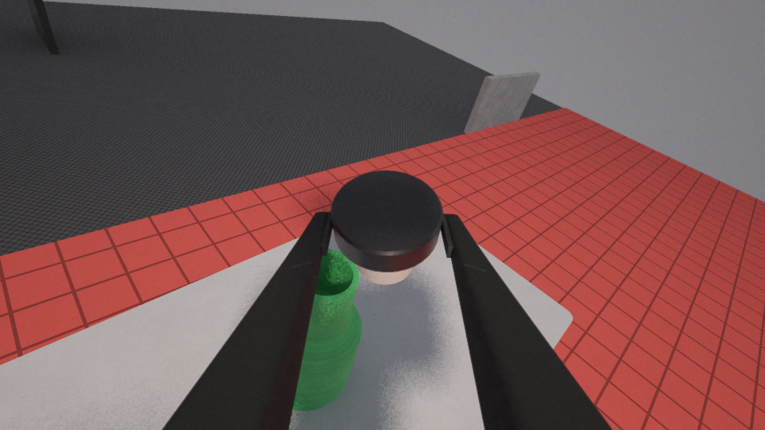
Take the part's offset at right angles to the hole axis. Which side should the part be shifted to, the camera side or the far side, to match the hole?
The far side, 17 mm.
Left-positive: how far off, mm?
-27 mm
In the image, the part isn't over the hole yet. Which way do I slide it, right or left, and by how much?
Left, 27 mm
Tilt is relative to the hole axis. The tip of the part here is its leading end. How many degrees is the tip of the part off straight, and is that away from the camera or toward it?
13°, away from the camera
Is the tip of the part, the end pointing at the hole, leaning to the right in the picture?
Yes
